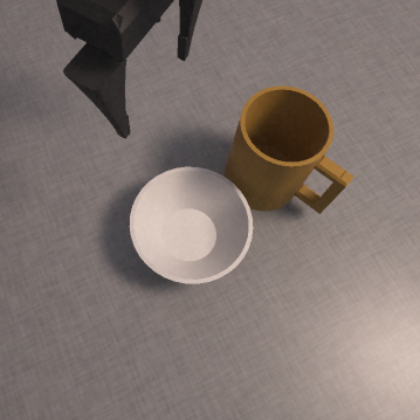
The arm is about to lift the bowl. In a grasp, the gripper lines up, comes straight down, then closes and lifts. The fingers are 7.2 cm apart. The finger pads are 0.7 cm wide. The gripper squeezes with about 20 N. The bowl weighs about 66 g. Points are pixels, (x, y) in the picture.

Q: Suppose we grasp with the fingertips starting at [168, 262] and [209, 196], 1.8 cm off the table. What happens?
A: A finger hits the bowl on the way in.
